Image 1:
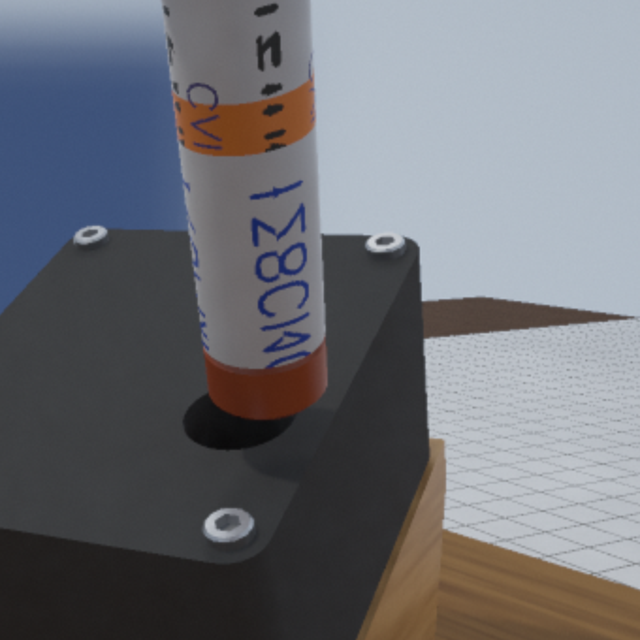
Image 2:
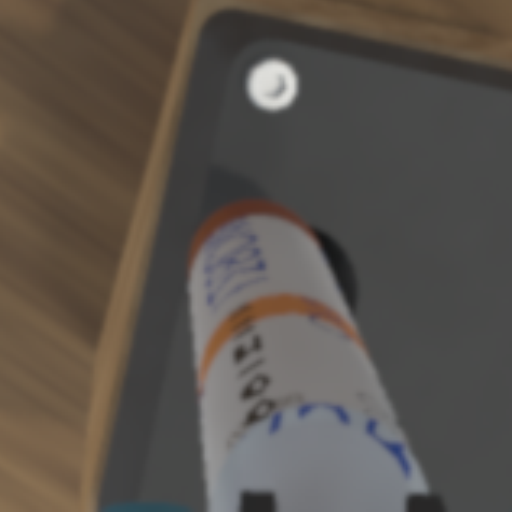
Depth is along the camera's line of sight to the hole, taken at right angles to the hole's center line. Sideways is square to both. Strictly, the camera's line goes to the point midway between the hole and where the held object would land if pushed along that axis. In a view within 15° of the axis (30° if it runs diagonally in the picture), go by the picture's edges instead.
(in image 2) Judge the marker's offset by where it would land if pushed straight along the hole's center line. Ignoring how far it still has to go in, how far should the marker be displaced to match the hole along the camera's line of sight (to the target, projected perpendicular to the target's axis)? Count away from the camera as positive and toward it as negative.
+7.5 mm

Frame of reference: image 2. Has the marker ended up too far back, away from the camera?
No

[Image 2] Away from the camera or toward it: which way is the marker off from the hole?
toward

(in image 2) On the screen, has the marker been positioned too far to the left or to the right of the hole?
It has been positioned too far to the left.

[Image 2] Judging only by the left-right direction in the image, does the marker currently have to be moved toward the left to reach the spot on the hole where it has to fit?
No

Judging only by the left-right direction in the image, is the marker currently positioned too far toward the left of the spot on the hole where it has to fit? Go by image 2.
Yes

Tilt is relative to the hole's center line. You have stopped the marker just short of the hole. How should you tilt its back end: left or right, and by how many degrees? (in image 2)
Right, 3°

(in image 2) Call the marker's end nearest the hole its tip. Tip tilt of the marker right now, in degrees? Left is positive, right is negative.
-3°
